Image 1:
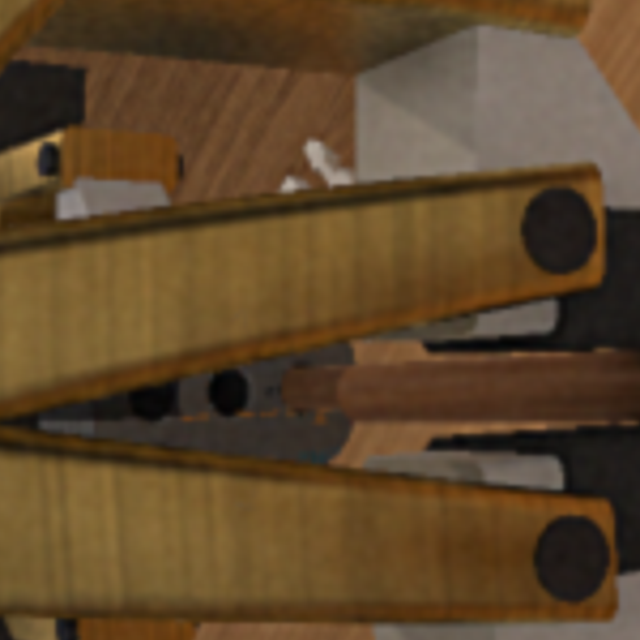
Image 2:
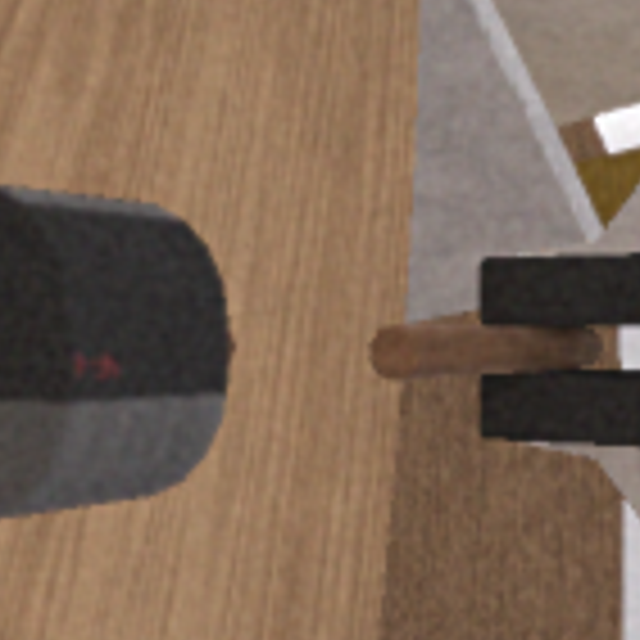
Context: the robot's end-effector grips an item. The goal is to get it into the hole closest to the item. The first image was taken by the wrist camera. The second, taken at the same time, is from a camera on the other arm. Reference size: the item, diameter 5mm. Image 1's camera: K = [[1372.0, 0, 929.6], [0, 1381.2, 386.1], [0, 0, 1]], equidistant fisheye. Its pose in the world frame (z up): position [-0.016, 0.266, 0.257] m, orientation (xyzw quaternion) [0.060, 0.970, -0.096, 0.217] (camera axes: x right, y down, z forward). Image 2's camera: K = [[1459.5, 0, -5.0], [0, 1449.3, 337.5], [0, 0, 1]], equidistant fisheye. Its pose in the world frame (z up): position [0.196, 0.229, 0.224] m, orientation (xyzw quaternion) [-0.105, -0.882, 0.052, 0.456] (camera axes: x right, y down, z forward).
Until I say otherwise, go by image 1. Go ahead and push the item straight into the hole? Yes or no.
Yes. It's lined up and straight, so guide it straight in.
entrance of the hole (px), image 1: (153, 395)
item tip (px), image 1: (358, 393)
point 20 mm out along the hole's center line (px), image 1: (242, 392)
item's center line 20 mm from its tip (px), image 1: (507, 389)
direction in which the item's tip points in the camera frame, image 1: [-0.86, 0.02, 0.51]
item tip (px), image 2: (392, 352)
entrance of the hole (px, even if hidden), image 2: (126, 353)
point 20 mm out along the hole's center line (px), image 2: (279, 350)
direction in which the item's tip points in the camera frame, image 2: [-0.66, 0.00, -0.75]
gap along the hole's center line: 40.2 mm
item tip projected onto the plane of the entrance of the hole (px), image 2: (126, 359)
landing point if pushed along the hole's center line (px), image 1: (154, 398)
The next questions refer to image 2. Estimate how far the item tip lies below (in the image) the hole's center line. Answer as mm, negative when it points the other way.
0.4
